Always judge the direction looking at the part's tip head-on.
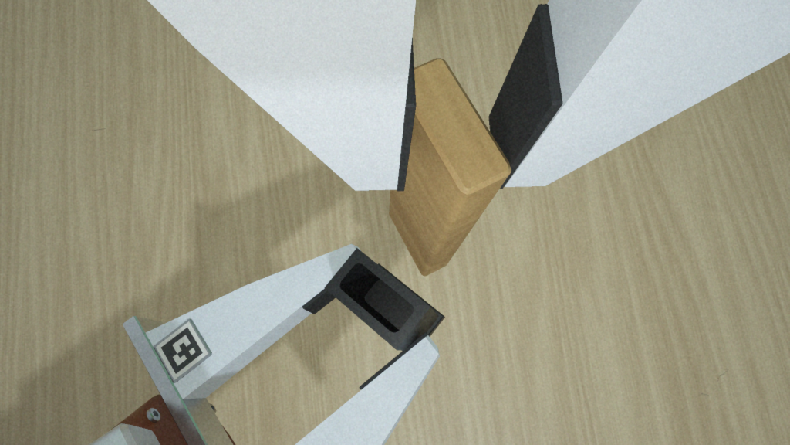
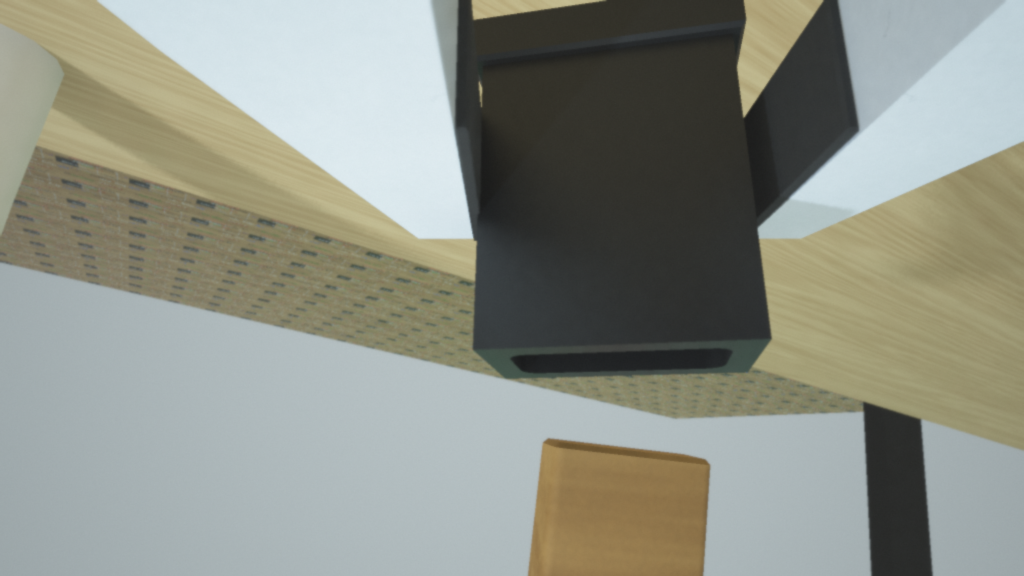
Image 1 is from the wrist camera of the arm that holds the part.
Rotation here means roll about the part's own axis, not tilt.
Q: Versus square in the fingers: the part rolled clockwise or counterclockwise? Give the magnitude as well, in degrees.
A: Clockwise, 25°
